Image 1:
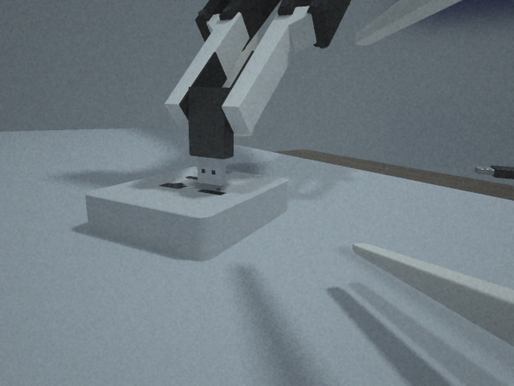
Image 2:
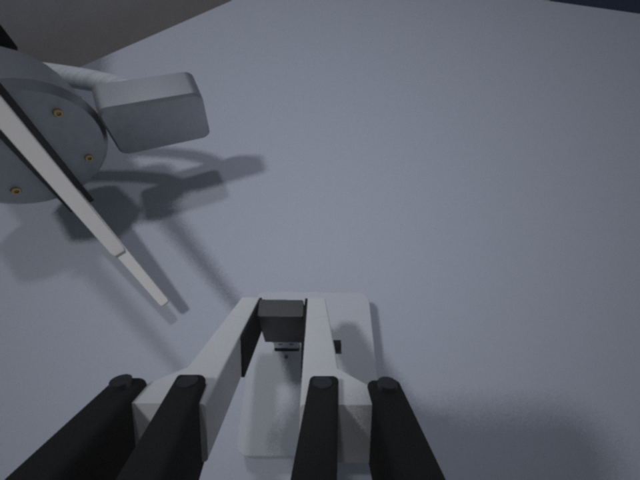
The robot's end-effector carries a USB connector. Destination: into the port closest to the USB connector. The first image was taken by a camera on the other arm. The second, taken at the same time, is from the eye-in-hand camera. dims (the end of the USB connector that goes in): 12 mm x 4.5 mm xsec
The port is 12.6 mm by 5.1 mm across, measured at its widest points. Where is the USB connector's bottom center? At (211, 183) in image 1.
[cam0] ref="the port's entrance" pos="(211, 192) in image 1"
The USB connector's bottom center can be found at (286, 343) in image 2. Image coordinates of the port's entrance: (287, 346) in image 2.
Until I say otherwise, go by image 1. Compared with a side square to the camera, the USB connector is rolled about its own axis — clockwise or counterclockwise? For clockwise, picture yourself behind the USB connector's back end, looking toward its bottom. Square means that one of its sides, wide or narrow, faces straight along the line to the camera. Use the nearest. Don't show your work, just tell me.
clockwise

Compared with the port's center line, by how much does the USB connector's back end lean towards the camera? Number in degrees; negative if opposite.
0

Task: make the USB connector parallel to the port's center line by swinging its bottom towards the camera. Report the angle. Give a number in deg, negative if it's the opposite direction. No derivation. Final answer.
0
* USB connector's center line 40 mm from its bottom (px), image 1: (210, 88)
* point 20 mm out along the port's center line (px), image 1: (211, 146)
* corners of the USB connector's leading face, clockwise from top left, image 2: (275, 339), (299, 339), (298, 348), (274, 348)
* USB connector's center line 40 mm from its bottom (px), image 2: (281, 308)
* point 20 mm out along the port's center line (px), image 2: (284, 331)
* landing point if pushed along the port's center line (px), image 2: (287, 346)
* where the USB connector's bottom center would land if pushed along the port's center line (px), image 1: (211, 192)
